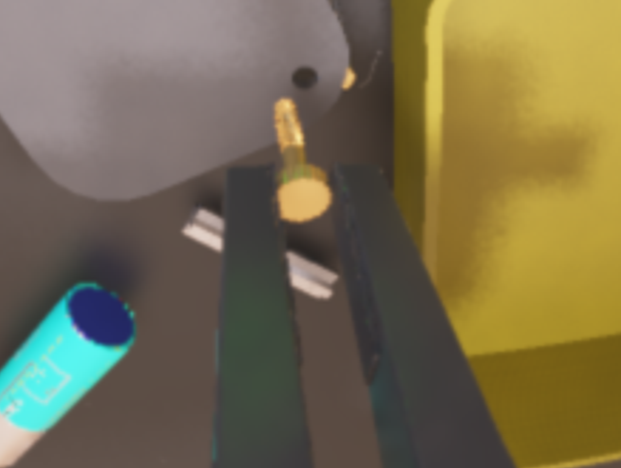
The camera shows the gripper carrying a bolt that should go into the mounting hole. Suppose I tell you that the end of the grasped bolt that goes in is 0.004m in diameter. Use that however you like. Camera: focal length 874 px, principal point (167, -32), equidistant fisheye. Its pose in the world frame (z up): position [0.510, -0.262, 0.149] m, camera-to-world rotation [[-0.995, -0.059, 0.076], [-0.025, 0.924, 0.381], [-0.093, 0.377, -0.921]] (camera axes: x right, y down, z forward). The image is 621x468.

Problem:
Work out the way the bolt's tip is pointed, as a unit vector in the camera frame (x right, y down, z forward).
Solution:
[-0.01, -0.49, 0.87]
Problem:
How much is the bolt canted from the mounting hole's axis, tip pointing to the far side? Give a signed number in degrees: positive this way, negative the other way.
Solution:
-8
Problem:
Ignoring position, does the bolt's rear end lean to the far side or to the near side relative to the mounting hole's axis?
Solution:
Far side
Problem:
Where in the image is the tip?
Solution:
(284, 108)
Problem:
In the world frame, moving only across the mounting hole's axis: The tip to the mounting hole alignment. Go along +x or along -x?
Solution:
-x
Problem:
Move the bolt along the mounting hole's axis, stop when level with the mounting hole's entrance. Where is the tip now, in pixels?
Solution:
(283, 76)
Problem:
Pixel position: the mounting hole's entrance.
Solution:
(305, 77)
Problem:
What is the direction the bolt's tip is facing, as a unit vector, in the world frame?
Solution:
[0.10, -0.12, -0.99]
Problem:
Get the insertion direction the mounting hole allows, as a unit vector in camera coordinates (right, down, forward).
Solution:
[0.09, -0.38, 0.92]
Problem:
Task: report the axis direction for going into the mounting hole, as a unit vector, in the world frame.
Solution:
[0.00, 0.00, -1.00]
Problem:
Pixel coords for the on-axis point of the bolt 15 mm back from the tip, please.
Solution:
(294, 162)
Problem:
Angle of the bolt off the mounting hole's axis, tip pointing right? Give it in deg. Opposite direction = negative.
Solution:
-5
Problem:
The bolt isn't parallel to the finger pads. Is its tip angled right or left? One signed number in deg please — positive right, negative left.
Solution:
0
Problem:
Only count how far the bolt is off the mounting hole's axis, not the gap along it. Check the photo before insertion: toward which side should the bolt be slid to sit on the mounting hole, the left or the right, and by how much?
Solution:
The right, 4.2 mm
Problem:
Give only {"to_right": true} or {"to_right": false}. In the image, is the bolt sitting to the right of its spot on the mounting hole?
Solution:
{"to_right": false}
